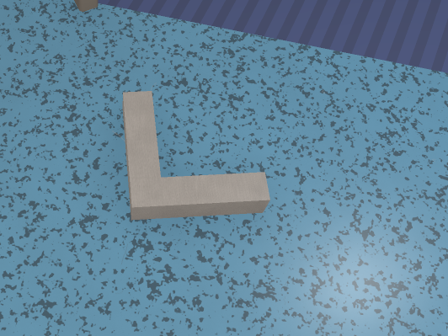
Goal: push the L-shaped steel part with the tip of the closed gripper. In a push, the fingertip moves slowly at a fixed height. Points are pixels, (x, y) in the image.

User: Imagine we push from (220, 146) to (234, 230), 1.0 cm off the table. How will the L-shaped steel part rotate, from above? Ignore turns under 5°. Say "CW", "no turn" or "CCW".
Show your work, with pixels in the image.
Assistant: In the image, it goes mostly down.
The center of mass is at (172, 171).
The push's line passes right of the center of mass.
Pushing down, right of the center of mass, turns it clockwise.
Answer: CW
